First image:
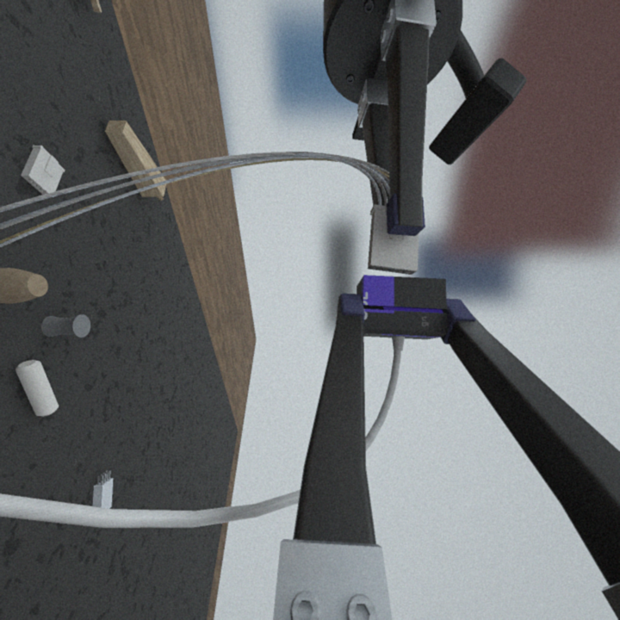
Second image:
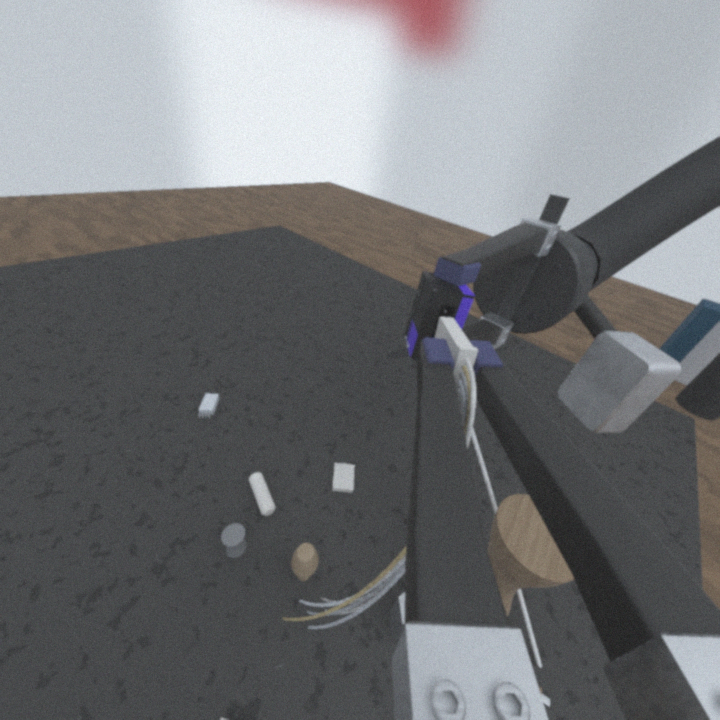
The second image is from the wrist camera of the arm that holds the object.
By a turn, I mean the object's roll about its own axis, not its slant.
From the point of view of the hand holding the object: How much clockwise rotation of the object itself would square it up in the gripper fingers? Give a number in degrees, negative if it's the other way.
-2
